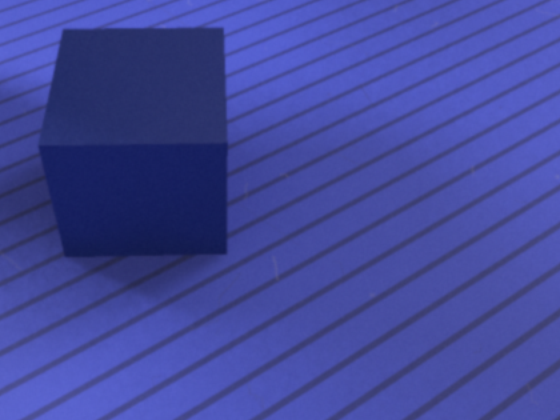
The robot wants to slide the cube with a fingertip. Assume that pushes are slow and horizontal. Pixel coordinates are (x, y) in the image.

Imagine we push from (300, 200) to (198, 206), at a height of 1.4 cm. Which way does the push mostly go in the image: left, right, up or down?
left

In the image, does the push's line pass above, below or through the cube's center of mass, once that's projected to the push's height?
Below it

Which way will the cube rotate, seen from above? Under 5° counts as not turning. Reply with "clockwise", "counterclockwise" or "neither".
clockwise
